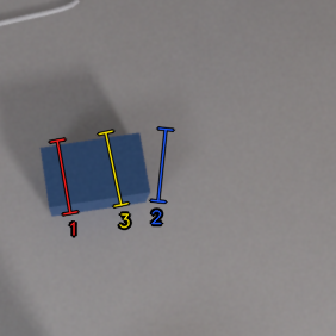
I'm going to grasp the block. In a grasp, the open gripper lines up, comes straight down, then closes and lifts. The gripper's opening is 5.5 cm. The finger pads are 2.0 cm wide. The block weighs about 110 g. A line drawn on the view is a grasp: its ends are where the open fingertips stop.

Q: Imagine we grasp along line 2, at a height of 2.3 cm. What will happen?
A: A finger catches its edge, and pushes it aside.
